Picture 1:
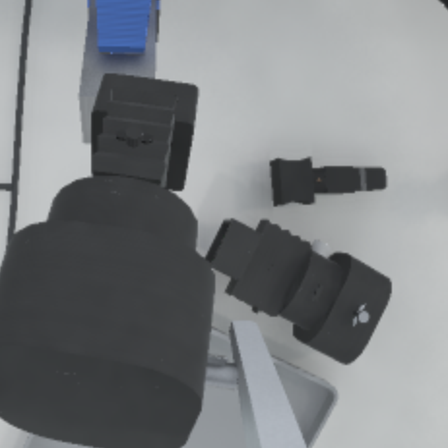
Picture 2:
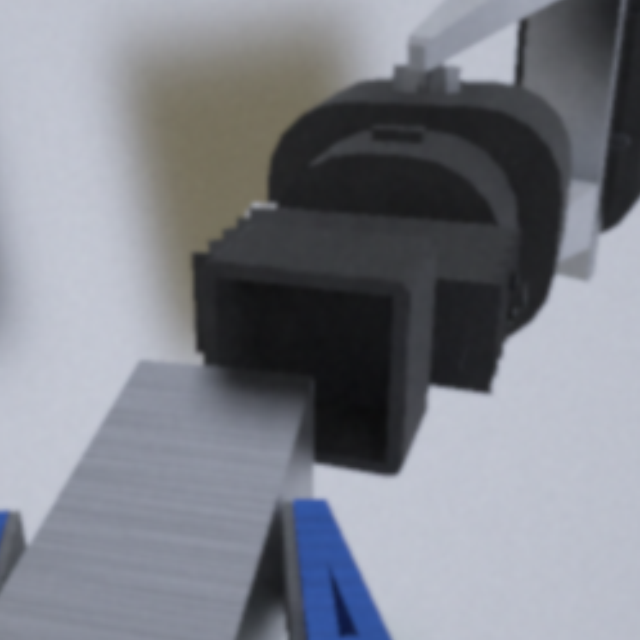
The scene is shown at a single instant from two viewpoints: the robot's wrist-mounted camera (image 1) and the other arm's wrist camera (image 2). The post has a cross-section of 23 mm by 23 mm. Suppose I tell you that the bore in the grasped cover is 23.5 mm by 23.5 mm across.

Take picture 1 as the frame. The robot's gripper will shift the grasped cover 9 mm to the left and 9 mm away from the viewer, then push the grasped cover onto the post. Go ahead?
No. Tilt the grasped cover's tail end 7 degrees to the right and 7 degrees away from the viewer, pivoting on its leading end. Then make that move, and slide it straight on.
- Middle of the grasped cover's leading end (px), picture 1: (148, 113)
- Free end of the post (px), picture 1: (117, 121)
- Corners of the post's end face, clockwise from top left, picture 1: (78, 96), (155, 98), (152, 145), (82, 143)
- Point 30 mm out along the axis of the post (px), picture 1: (112, 199)
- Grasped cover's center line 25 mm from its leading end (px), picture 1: (135, 172)
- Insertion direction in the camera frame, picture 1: [0.06, -0.93, 0.37]
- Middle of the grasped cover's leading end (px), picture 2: (300, 370)
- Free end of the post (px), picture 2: (228, 440)
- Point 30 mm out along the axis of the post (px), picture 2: (273, 328)
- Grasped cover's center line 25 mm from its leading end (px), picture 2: (349, 302)
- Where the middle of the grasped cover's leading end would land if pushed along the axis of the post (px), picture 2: (294, 387)
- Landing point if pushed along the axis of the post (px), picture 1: (148, 103)
